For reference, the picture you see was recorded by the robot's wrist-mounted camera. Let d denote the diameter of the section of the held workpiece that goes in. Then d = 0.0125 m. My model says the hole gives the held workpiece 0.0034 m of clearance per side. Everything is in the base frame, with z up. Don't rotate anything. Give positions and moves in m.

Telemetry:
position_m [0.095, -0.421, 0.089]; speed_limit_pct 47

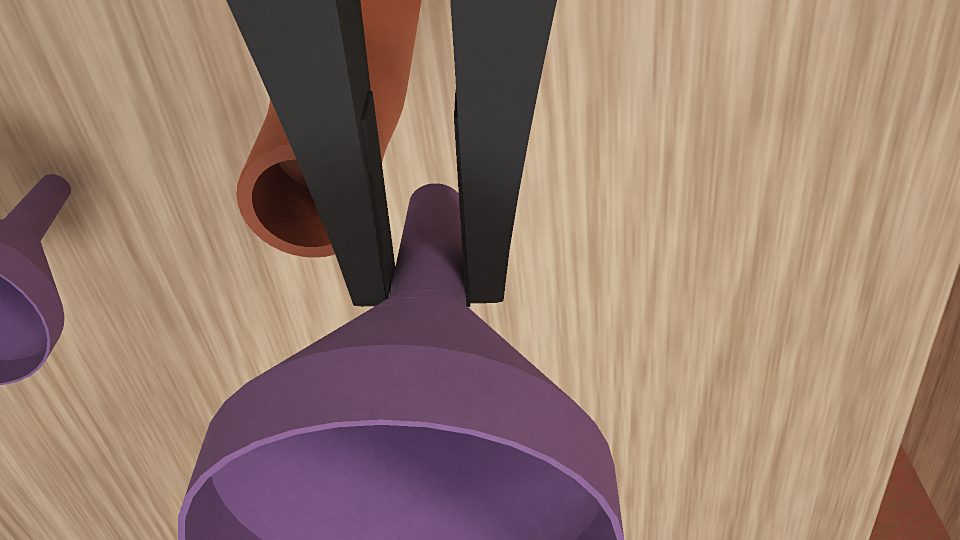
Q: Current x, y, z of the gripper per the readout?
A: [0.095, -0.421, 0.089]
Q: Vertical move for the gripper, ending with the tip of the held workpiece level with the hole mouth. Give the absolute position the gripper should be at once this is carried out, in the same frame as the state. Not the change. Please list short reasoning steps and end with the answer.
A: Now at [0.095, -0.421, 0.089]
Move by [0.000, 0.000, -0.001]
x: 0.095 + 0.000 = 0.095
y: -0.421 + 0.000 = -0.421
z: 0.089 - 0.001 = 0.088
=> [0.095, -0.421, 0.088]
